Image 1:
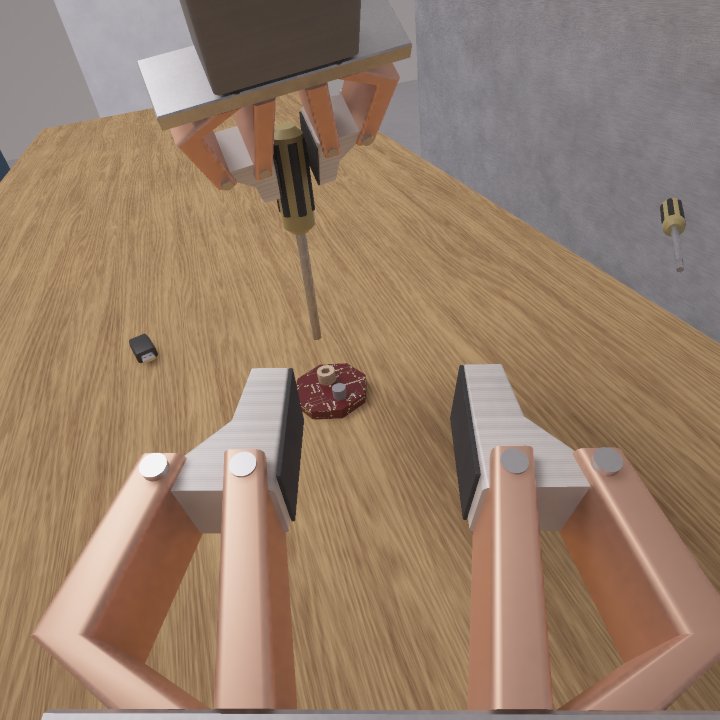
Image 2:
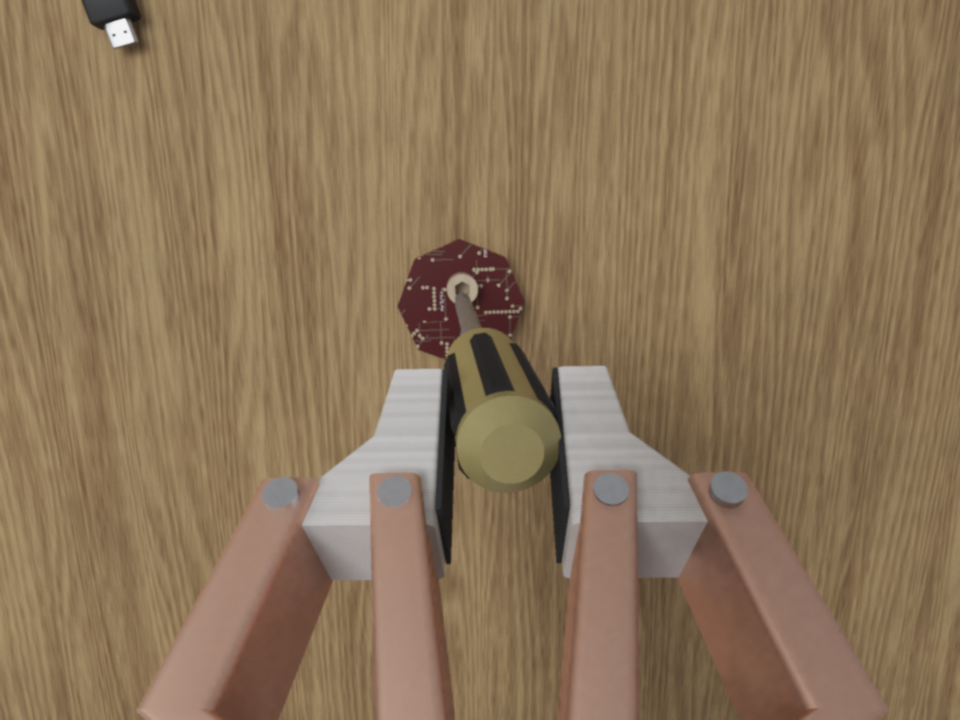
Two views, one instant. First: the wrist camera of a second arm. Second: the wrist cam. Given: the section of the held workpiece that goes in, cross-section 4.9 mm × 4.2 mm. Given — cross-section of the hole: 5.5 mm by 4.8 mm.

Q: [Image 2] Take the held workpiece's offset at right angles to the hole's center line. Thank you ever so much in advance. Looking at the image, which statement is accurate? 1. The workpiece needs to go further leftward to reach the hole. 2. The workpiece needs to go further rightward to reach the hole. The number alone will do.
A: 2

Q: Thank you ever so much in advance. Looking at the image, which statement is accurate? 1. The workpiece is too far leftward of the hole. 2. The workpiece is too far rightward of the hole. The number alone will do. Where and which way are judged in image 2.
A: 1

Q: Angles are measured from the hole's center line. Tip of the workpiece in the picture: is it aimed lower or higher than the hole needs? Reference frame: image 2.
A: higher

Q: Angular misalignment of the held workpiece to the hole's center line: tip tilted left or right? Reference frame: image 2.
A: Left
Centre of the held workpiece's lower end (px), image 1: [317, 338]
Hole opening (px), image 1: [325, 370]
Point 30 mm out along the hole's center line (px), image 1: [316, 327]
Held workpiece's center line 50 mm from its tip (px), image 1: [304, 256]
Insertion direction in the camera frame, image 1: [0.12, 0.78, 0.61]
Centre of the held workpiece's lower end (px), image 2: [462, 299]
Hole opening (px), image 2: [462, 289]
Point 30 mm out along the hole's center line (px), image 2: [465, 303]
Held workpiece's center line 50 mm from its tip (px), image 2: [476, 342]
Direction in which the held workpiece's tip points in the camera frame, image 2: [-0.09, -0.28, 0.96]
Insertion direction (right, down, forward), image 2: [-0.06, -0.24, 0.97]
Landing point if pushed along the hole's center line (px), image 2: [459, 289]
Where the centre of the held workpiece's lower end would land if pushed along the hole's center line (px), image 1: [324, 370]
